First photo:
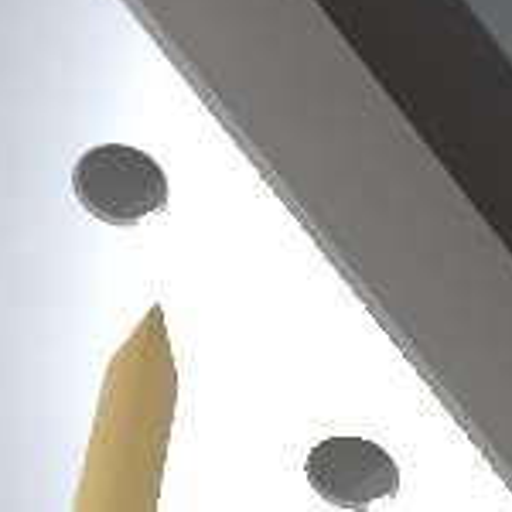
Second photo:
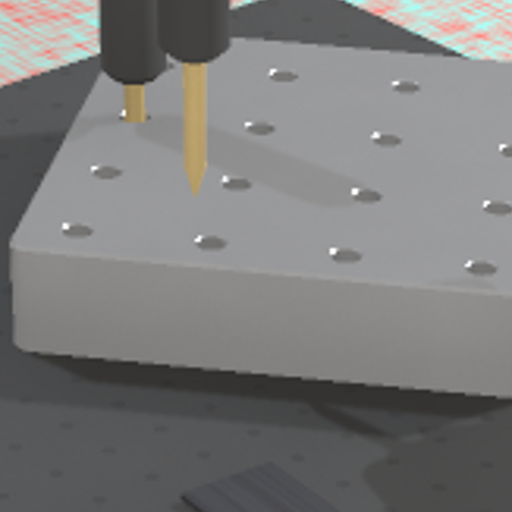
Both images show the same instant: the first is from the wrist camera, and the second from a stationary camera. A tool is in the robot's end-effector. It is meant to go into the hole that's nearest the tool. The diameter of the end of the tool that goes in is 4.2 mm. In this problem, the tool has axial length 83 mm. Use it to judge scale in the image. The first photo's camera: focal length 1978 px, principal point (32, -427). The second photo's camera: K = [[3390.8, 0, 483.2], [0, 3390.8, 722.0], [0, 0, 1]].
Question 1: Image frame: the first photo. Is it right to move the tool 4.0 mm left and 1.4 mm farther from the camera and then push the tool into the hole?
Not yet. Tilt the tool's back end 3 degrees farther from the camera, pivoting on its tip. Then make that move, and guide it straight in.
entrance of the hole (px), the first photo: (120, 185)
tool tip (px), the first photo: (156, 307)
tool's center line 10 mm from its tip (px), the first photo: (132, 428)
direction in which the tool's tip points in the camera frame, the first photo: [0.19, -0.29, 0.94]
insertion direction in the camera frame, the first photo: [0.23, -0.34, 0.91]
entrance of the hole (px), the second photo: (211, 242)
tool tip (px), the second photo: (195, 195)
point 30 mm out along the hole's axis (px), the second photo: (209, 93)
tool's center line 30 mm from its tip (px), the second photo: (194, 47)
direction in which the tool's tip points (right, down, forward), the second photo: [-0.05, 0.78, 0.62]
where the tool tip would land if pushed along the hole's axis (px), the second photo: (195, 250)
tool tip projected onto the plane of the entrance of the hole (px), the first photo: (186, 188)
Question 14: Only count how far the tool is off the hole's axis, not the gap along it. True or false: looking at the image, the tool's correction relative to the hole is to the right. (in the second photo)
True
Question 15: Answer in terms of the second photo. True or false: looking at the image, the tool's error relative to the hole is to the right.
False
